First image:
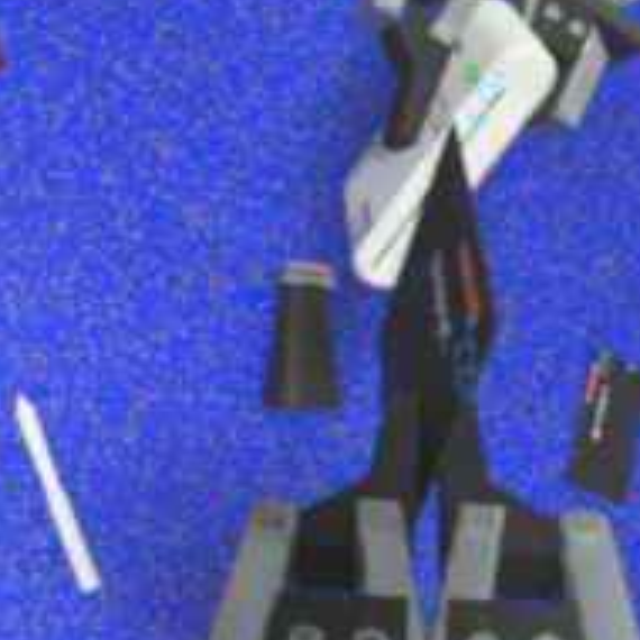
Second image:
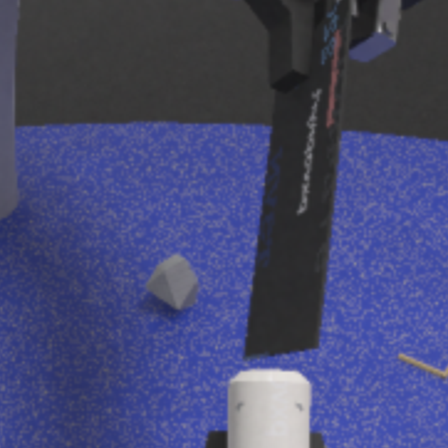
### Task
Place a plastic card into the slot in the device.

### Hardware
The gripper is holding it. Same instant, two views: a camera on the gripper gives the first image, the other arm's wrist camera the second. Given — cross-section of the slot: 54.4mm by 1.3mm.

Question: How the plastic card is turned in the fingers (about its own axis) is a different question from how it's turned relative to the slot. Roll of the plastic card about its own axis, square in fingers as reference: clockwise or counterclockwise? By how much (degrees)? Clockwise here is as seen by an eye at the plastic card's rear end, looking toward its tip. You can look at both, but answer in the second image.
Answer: Clockwise, 16 degrees

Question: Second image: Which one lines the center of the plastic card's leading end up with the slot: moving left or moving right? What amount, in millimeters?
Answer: Right, 0.4 mm

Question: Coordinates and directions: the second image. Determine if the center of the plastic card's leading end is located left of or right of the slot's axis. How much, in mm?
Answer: Left, 0.4 mm

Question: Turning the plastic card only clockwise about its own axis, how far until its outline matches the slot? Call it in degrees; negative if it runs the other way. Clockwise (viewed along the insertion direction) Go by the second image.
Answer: 16

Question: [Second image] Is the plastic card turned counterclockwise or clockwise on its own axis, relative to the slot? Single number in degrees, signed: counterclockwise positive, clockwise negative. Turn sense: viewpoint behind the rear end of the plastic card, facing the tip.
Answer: 16

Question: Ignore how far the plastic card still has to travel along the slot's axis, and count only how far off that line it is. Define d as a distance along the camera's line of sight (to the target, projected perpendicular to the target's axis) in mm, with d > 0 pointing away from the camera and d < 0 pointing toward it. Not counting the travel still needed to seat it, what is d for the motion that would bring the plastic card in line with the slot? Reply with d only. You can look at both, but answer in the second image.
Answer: -9.4

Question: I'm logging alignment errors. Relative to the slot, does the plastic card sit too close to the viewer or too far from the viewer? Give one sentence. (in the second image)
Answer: It sits too far from the viewer.
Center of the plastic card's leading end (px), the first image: (415, 228)
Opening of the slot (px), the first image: (434, 183)
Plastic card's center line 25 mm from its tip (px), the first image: (420, 281)
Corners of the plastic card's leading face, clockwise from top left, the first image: (449, 125), (453, 126), (384, 323), (381, 322)
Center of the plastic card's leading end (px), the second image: (274, 355)
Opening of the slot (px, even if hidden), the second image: (276, 382)
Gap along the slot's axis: 6.9 mm
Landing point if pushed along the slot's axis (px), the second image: (274, 384)
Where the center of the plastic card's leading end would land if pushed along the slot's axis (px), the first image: (411, 214)
